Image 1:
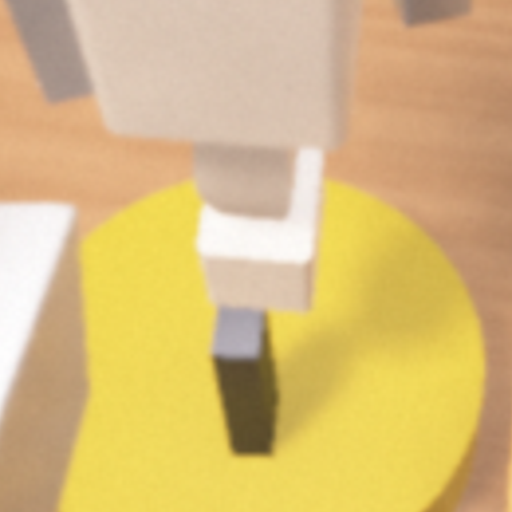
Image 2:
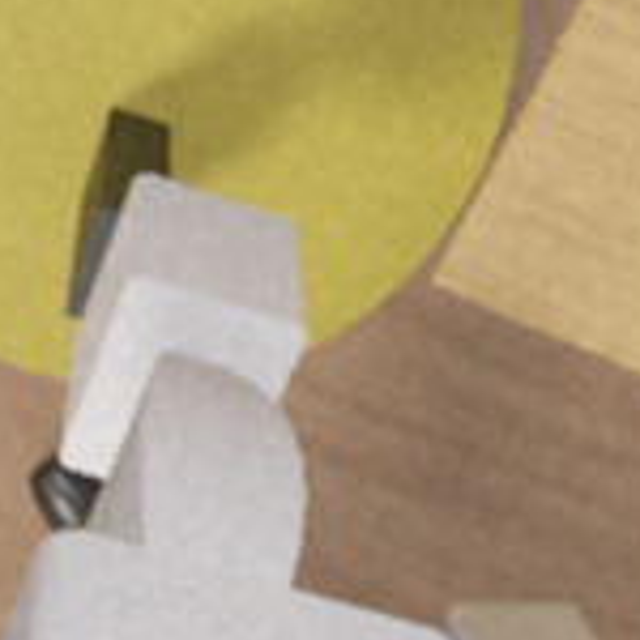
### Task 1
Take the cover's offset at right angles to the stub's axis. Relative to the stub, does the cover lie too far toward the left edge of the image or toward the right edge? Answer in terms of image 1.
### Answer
It lies too far toward the right edge.
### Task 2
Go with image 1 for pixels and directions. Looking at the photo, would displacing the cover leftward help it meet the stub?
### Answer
Yes
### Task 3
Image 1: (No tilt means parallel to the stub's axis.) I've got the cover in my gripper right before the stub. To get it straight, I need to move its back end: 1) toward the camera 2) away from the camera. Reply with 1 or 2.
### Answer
2
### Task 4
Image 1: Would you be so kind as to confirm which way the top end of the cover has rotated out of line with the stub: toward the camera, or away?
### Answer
Toward
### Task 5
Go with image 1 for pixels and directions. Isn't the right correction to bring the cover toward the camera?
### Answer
Yes
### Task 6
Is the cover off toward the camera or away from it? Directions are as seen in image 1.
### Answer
away
